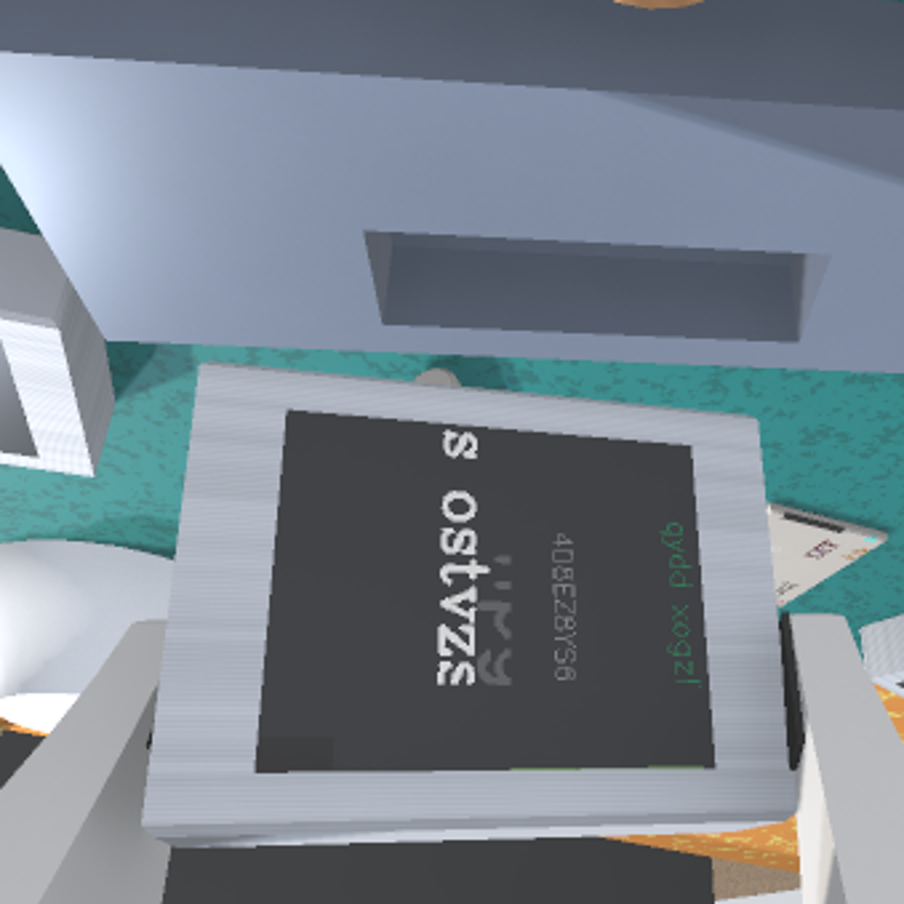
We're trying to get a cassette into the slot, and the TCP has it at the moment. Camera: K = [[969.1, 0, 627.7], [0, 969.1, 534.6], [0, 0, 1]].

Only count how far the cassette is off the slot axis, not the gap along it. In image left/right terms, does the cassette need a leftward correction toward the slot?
No
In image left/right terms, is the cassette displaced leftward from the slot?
Yes
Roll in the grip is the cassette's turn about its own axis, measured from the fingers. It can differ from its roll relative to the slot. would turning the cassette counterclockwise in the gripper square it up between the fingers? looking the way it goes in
yes
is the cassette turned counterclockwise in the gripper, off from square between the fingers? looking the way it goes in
no
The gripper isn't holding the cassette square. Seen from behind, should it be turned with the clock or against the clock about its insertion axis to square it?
It should be turned against the clock.
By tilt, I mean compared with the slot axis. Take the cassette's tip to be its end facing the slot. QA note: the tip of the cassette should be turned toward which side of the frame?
Right
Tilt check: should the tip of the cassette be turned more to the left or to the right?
right
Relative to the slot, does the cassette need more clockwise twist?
No.
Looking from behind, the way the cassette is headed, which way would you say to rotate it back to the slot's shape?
Counterclockwise.
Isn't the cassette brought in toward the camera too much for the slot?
Yes
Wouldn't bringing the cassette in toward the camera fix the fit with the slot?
No
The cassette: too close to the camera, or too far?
Too close
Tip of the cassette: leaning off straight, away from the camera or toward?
Toward
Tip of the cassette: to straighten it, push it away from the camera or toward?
Away
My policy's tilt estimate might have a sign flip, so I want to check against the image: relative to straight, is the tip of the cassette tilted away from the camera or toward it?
The tip is tilted toward the camera.
